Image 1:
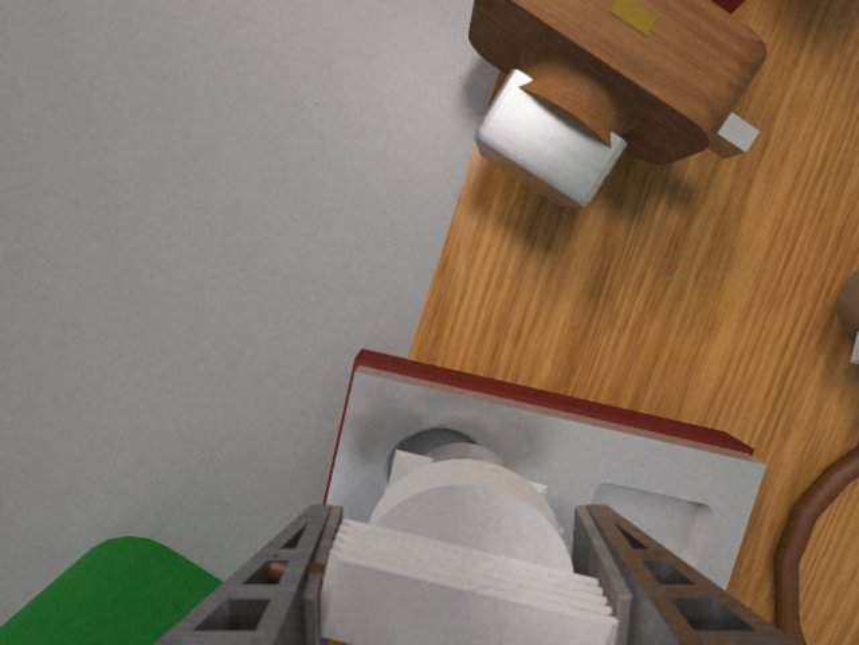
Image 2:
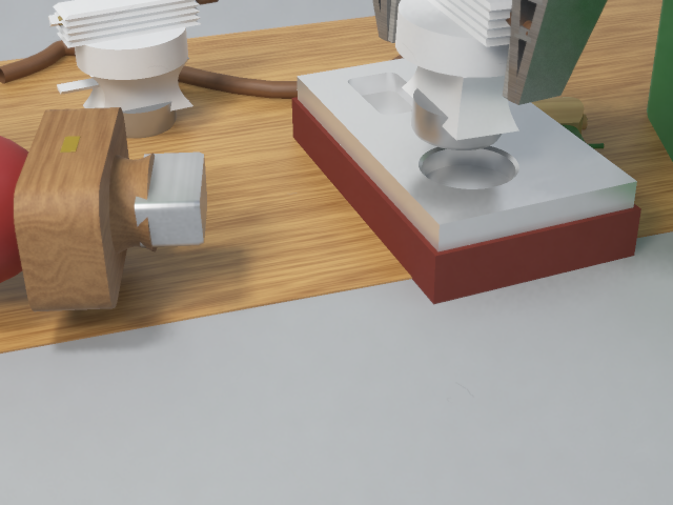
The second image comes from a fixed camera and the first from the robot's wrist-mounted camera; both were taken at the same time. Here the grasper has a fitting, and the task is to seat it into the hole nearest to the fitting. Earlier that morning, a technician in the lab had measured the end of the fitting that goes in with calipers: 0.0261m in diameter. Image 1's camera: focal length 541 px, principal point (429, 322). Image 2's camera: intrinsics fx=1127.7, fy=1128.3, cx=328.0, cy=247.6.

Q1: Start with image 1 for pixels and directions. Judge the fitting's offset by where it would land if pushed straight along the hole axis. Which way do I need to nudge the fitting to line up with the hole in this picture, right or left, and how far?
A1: Left, 5.3 mm

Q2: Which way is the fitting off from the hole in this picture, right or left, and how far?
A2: Right, 5.3 mm

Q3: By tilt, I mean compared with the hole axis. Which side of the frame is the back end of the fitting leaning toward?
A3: Left

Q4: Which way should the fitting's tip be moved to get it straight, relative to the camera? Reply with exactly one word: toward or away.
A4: away

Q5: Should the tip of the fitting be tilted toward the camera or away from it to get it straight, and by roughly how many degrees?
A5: Away from the camera, 2°

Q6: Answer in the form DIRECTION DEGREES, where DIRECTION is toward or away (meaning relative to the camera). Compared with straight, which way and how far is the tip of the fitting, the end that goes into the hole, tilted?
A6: toward 2
